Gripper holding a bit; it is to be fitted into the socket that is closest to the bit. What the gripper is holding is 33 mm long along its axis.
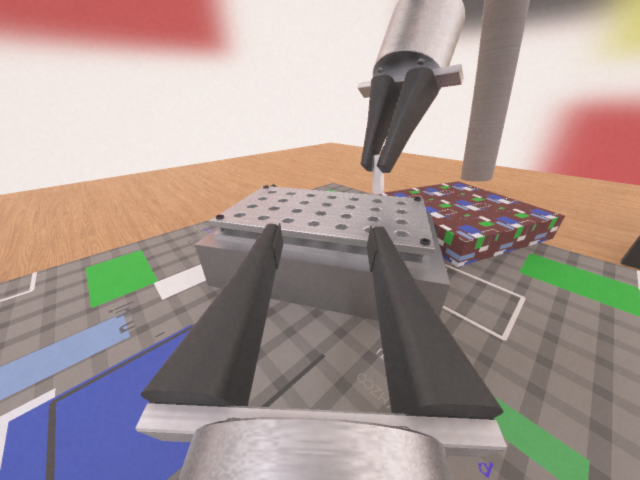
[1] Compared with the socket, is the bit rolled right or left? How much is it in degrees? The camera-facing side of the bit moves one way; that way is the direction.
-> Can't tell exactly from this view: probably between 30° left and 11° right. I'd look again from closer, or from another side.

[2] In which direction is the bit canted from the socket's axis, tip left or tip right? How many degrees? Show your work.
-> Tip at (378, 193)
30 mm back along its center line: (378, 158)
If it were straight, that would be at (381, 158)
The difference has a component of 4.0 px left
At about 1.23 px/mm, that's 4.0 / 1.23 = 3.3 mm
Its rear end leans asin(3.3 / 30) = 6° that way, so its tip points right
Answer: Right, 6°
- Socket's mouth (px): (377, 200)
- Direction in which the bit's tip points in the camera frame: [0.10, 0.91, 0.40]
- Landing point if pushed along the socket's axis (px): (377, 200)
